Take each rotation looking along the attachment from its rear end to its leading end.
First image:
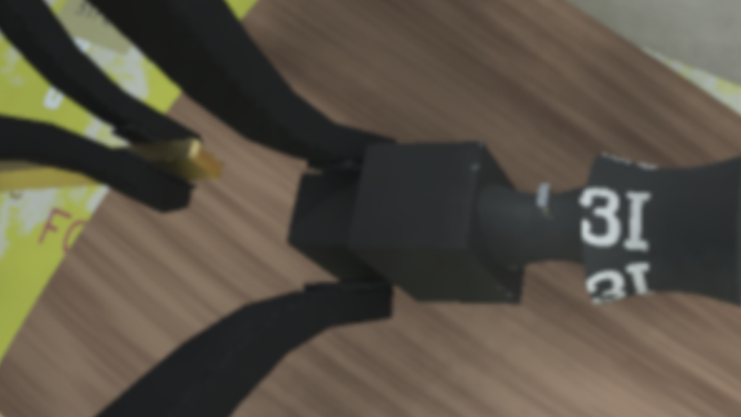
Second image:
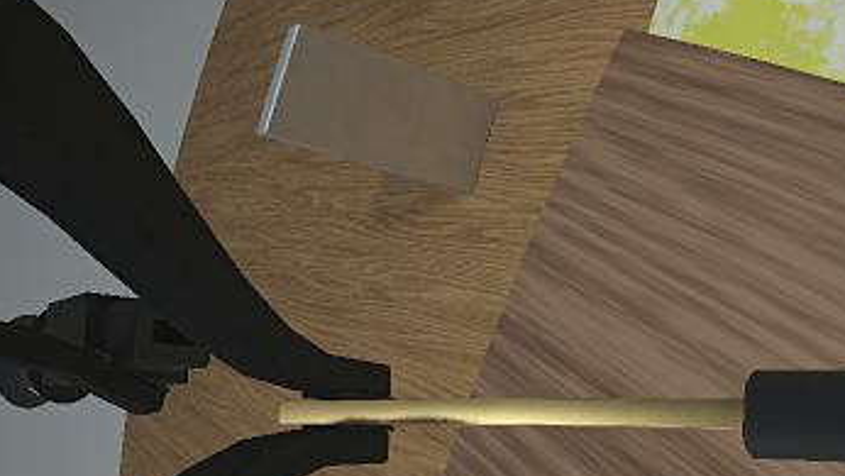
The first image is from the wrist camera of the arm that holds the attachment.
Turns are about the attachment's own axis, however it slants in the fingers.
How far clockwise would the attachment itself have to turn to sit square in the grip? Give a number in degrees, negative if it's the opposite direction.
-20
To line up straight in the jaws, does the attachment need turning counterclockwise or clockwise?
Counterclockwise
